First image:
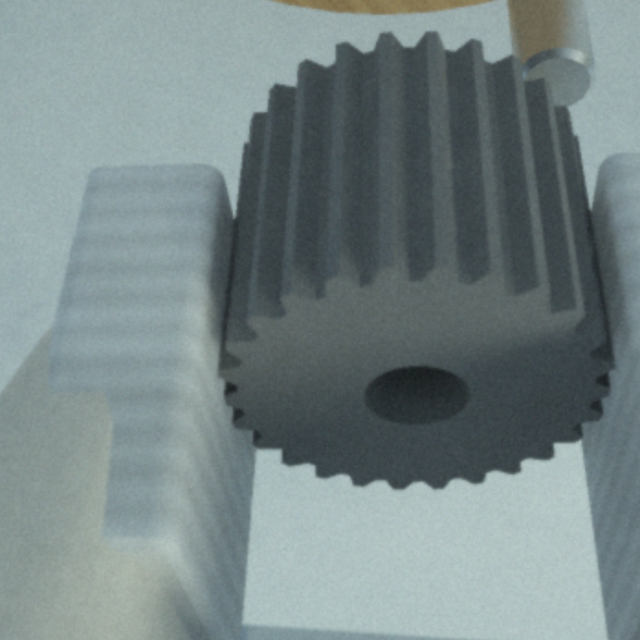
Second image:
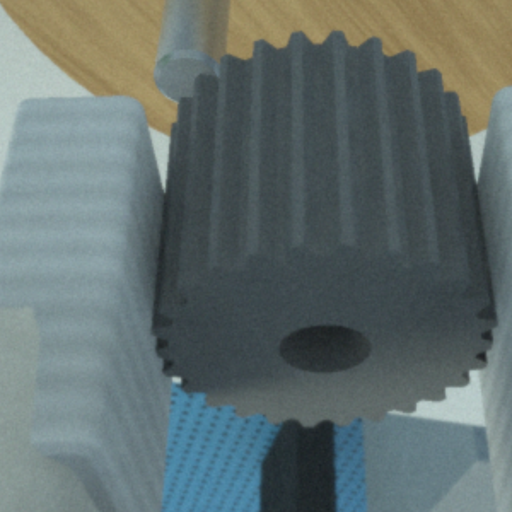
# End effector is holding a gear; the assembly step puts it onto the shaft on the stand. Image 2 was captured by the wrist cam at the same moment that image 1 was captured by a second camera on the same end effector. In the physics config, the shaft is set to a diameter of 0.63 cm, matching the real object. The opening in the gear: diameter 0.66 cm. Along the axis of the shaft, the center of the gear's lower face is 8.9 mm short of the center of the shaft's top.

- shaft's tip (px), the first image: (556, 84)
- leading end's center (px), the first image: (411, 173)
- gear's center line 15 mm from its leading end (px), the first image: (415, 338)
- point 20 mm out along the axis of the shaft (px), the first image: (584, 294)
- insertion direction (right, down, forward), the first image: [-0.02, -0.86, 0.52]
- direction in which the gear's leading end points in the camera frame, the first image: [-0.02, -0.82, 0.57]
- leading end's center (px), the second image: (319, 148)
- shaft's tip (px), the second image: (188, 82)
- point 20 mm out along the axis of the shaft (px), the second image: (170, 252)
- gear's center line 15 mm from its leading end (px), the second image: (323, 297)
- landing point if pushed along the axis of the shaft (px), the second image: (317, 79)
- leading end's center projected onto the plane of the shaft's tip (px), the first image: (409, 87)

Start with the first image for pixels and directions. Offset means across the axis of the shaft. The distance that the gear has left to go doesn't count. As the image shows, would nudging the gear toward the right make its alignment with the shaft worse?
No

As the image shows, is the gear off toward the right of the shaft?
No

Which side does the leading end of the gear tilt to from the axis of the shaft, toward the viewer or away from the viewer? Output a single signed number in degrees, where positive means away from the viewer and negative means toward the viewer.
3.6

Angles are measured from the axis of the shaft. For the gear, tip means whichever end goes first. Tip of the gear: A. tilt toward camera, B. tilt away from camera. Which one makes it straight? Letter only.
A

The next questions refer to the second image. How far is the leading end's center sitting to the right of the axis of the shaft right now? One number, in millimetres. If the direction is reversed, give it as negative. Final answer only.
11.4

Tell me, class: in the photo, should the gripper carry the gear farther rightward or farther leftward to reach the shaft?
It should carry it farther leftward.

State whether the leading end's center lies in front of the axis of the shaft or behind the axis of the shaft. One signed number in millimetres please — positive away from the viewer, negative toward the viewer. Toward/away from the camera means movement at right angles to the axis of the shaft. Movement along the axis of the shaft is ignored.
-1.2

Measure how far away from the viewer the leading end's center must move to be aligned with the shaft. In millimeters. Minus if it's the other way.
1.2
